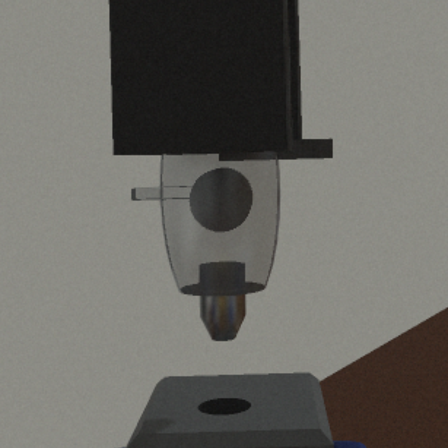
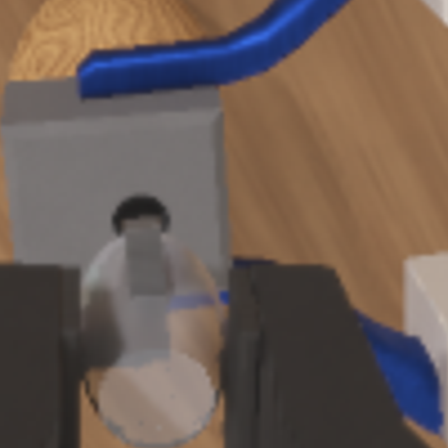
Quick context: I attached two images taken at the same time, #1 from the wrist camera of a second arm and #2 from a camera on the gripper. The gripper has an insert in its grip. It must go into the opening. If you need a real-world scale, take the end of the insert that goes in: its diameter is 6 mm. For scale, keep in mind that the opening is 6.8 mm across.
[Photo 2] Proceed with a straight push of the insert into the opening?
Yes. It's lined up and straight, so slide it straight in.
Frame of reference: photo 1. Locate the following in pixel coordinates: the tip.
(223, 338)
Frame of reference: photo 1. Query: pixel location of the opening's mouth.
(224, 406)
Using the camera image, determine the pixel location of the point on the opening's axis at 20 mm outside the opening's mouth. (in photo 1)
(221, 246)
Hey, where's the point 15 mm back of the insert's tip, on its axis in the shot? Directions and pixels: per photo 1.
(220, 219)
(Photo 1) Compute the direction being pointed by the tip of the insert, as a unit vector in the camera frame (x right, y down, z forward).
[0.03, 0.99, -0.10]
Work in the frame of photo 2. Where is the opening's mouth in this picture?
(141, 221)
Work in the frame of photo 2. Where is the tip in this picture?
(143, 251)
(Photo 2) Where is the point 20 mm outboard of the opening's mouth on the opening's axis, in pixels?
(148, 299)
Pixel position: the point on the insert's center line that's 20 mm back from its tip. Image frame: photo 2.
(151, 337)
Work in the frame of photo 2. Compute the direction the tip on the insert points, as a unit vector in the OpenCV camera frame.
[0.01, -0.32, 0.95]
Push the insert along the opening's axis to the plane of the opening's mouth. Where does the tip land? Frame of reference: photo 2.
(140, 220)
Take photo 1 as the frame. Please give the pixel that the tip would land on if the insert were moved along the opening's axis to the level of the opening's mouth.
(224, 406)
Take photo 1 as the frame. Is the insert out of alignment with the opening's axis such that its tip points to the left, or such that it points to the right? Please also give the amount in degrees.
0°
